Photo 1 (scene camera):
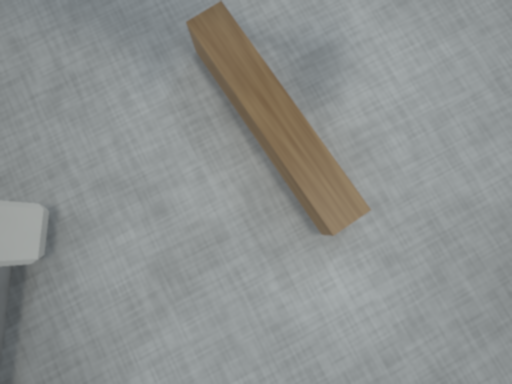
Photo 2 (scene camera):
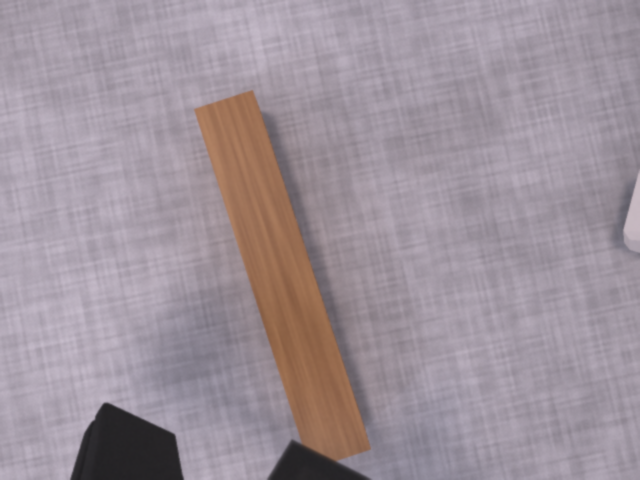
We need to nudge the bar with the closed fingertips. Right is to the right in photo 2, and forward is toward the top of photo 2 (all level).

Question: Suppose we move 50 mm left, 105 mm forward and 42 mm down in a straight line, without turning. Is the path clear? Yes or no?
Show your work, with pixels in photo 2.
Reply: Path of the gripper's tip: (130, 435) to (40, 119)
Height above the table: 94 mm to 52 mm
Nothing is in the way.
Answer: Yes
